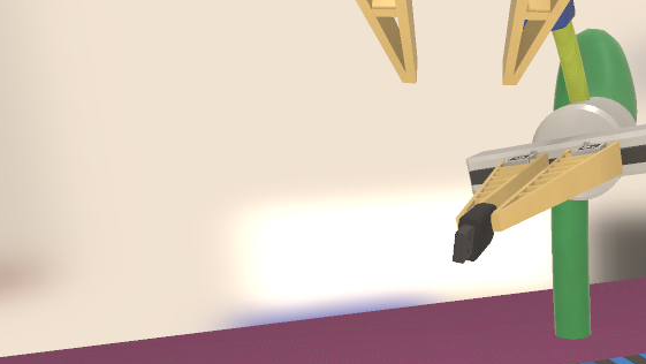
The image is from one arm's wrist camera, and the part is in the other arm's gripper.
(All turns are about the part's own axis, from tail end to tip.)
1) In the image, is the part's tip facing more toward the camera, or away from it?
toward
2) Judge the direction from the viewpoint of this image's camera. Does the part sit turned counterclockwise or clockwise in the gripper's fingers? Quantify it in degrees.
clockwise, 18°
